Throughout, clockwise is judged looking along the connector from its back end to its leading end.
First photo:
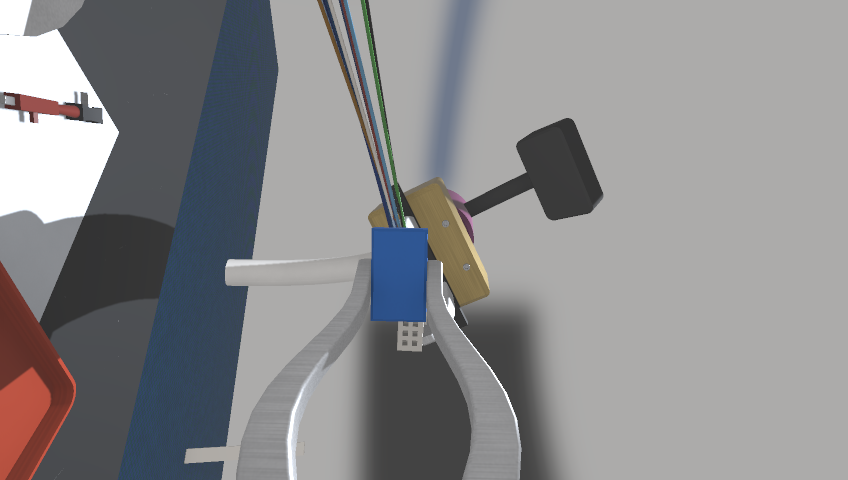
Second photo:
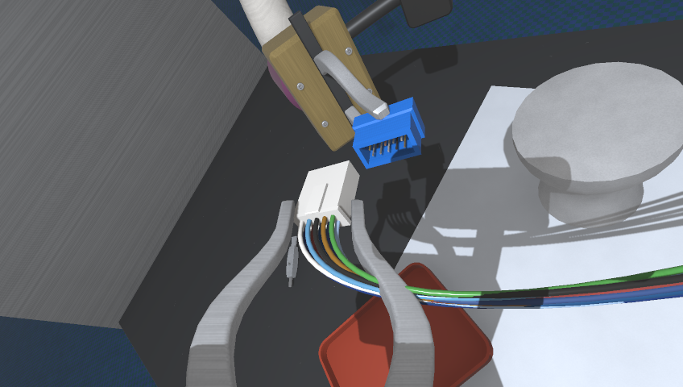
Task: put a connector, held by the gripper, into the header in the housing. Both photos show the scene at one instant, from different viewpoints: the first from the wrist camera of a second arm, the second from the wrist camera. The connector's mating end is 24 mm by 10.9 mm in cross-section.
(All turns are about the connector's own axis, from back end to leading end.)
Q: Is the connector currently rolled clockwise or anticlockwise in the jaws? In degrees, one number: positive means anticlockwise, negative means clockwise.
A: 29

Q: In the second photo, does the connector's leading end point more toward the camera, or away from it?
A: Away
